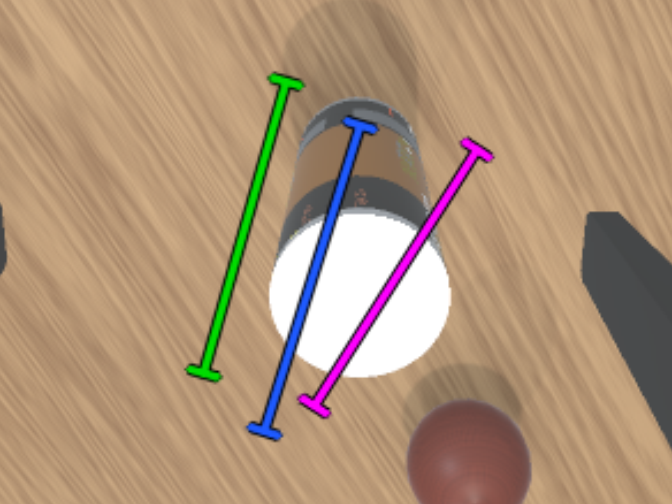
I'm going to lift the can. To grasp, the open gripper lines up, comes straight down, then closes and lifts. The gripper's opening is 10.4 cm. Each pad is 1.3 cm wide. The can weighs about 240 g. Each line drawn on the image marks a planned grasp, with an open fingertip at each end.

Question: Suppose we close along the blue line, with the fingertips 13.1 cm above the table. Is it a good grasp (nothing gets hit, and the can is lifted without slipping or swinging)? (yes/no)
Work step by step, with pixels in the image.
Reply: Open fingertips: (264, 431) and (360, 125)
Way in: clear.
The fingers overlap it by 0.3 cm from their tips.
Width at the pads: 4.9 cm
Once gripped, the pads press on it about 15° from head-on.
Weight: about 240 g
Center of mass: (359, 211), 1.4 cm horizontally from the middle of where it's gripped
The pads can hold that.
Answer: yes
